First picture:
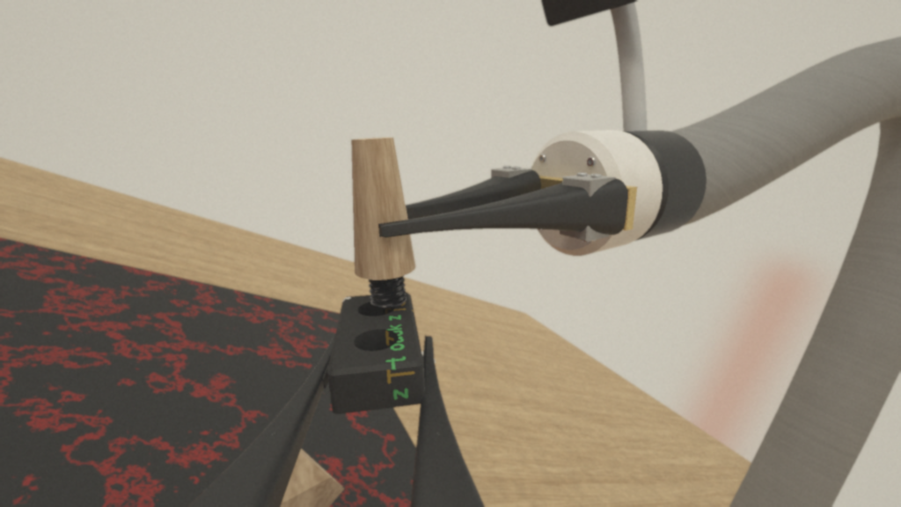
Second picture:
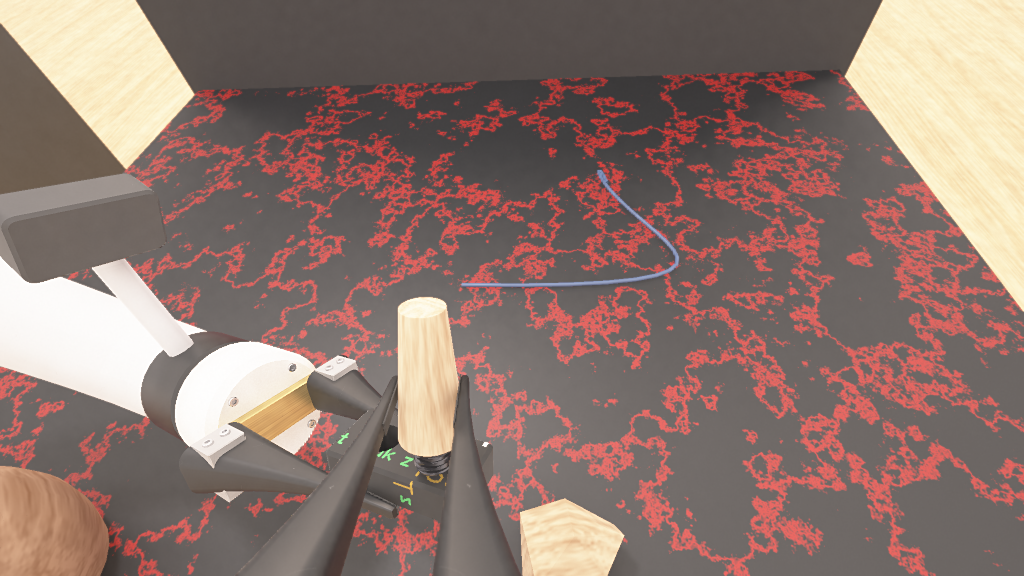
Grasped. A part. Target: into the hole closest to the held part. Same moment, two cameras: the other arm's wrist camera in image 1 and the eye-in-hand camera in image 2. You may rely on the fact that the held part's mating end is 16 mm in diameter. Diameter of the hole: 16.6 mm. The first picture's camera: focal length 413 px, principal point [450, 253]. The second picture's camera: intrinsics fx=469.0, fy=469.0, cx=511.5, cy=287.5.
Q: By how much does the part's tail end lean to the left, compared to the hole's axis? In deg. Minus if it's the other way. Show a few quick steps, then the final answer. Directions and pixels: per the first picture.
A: Tip at [388, 301]
50 mm back along its center line: [377, 187]
If it were straight, that would be at [380, 187]
The difference has a component of 3.3 px to the left
At about 2.5 px/mm, that's 3.3 / 2.5 = 1.3 mm
Its tail end leans asin(1.3 / 50) = 1° that way, so its tip points to the right
Answer: 1
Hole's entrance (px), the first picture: [376, 308]
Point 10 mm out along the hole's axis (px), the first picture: [375, 286]
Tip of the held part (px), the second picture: [434, 461]
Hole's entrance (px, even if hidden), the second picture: [440, 456]
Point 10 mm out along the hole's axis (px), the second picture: [438, 438]
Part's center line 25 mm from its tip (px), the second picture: [430, 411]
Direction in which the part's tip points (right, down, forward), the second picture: [-0.01, 0.92, 0.40]
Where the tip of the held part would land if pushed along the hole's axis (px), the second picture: [435, 466]
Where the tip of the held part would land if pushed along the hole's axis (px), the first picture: [389, 306]
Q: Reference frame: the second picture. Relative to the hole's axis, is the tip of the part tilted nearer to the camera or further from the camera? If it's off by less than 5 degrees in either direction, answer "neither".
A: neither
